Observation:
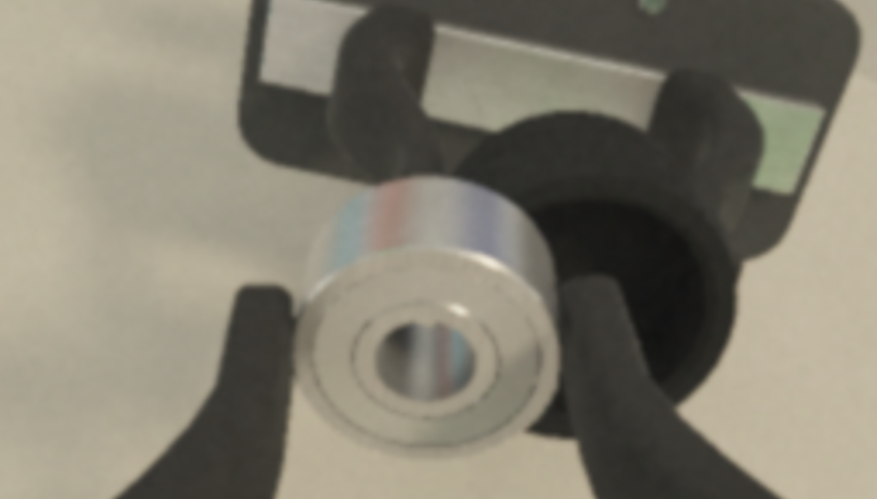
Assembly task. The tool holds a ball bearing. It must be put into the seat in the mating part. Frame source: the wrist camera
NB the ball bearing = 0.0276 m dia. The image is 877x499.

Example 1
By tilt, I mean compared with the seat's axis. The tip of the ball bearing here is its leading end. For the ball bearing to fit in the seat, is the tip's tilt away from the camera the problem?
No
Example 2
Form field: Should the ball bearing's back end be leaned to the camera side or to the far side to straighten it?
The back end should be leaned 7° to the camera side.
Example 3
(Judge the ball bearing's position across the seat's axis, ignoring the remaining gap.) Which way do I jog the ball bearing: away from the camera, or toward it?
away
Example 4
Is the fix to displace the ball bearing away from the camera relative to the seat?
Yes
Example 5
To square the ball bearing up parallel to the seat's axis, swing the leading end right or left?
left
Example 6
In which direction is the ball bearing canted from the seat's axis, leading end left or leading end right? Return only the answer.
right
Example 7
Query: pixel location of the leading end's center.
(430, 286)
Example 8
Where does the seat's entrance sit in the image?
(585, 316)
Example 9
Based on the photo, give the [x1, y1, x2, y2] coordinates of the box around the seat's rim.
[464, 203, 708, 417]
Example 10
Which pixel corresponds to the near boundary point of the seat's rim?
(572, 205)
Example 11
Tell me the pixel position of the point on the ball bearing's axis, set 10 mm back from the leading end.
(426, 341)
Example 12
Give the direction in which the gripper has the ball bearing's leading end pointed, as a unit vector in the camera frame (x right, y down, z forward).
[0.05, -0.60, 0.80]
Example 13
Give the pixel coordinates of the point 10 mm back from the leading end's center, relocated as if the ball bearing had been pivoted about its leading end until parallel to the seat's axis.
(430, 330)
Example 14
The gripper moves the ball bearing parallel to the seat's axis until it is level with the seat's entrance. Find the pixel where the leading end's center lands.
(429, 272)
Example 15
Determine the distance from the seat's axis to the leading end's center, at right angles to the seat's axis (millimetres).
19.1 mm
